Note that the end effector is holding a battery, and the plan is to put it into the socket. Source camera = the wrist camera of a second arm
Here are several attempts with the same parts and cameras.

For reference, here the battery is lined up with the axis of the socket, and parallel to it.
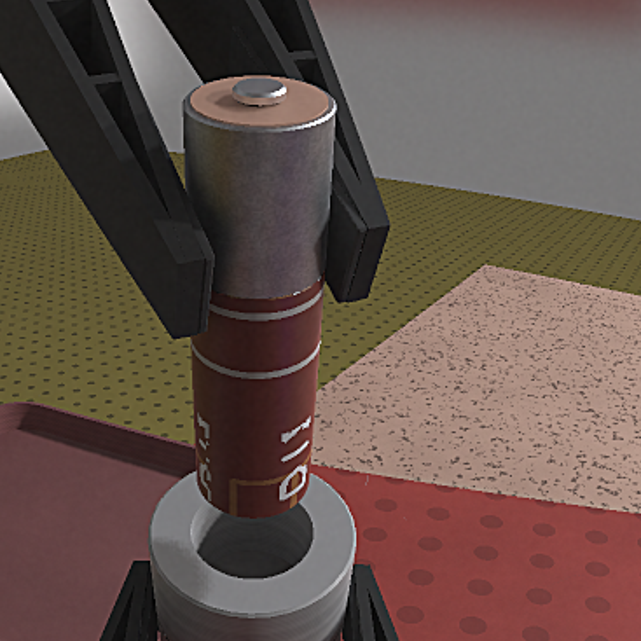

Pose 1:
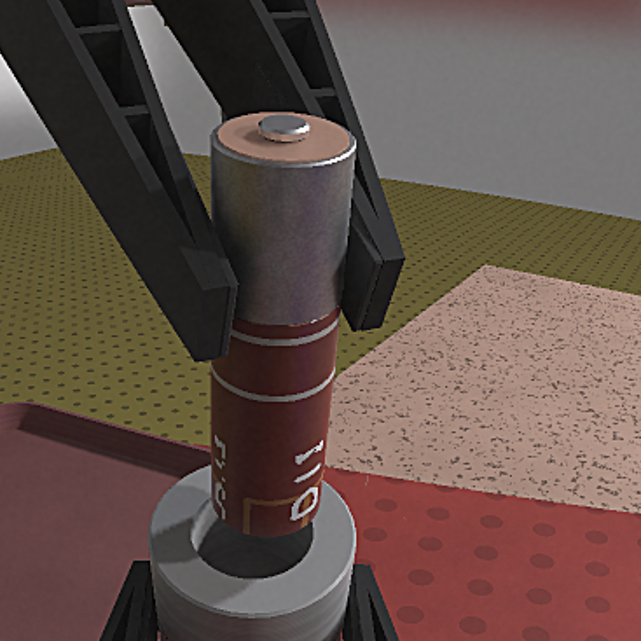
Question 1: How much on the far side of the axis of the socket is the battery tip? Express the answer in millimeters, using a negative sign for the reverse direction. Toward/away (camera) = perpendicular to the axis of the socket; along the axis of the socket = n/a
1
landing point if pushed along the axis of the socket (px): (264, 526)
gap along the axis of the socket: 6 mm

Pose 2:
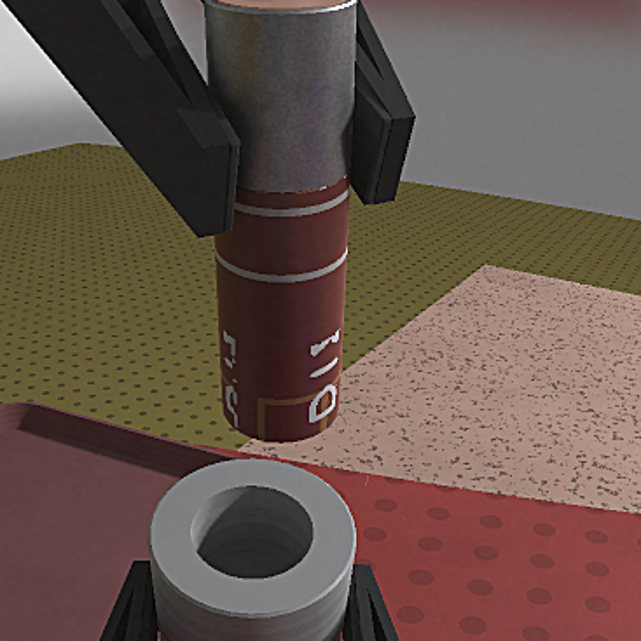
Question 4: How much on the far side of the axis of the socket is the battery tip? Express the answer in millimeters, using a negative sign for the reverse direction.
4
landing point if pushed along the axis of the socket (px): (275, 511)
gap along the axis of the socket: 20 mm

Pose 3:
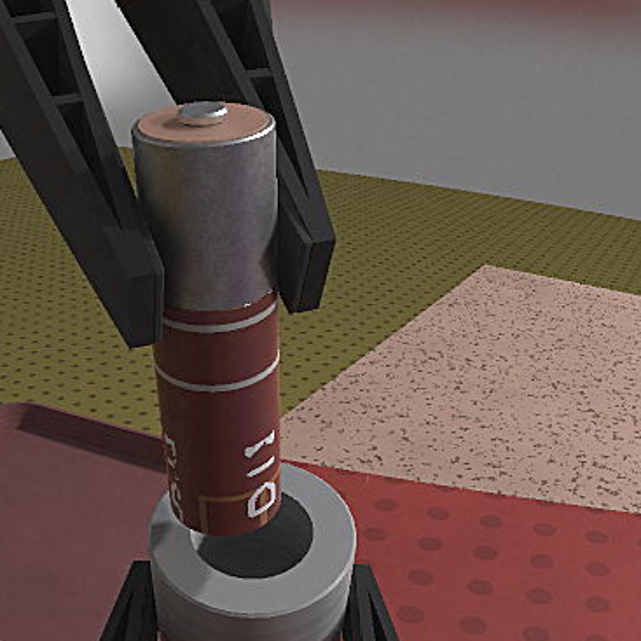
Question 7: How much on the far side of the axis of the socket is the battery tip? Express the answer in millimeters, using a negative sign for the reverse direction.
0
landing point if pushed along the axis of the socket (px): (226, 532)
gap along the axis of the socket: 7 mm

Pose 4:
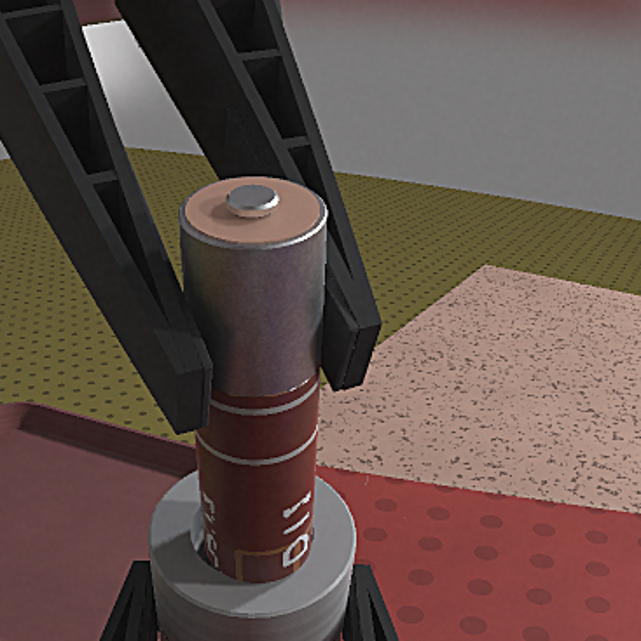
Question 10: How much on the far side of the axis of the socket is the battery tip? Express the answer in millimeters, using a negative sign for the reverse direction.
-2
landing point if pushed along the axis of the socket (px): (258, 543)
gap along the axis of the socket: 0 mm

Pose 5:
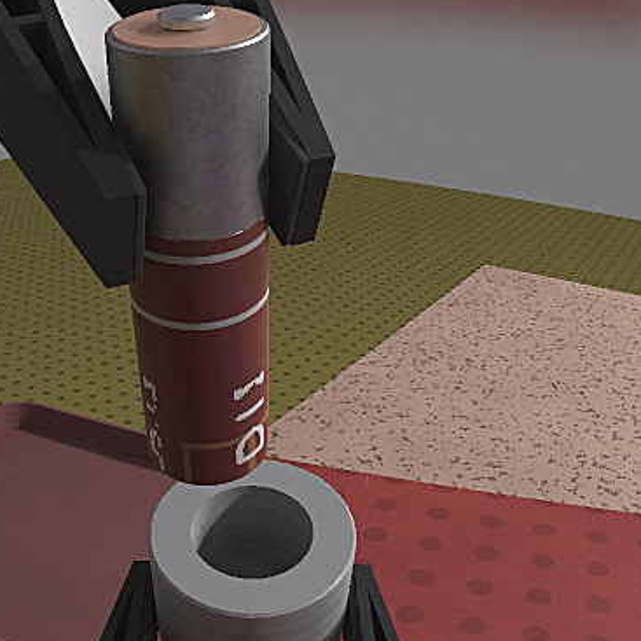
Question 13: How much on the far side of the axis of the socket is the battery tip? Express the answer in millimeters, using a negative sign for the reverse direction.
-2
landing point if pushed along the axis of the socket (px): (211, 541)
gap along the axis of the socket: 18 mm
